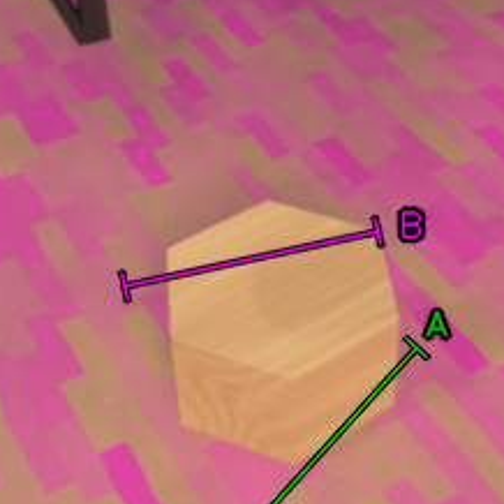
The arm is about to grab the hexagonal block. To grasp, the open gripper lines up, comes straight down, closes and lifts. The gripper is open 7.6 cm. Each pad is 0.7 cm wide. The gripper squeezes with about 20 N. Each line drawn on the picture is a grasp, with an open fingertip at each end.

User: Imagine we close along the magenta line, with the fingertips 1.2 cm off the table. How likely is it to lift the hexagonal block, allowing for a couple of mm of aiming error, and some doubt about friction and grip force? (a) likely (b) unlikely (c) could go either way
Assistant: b
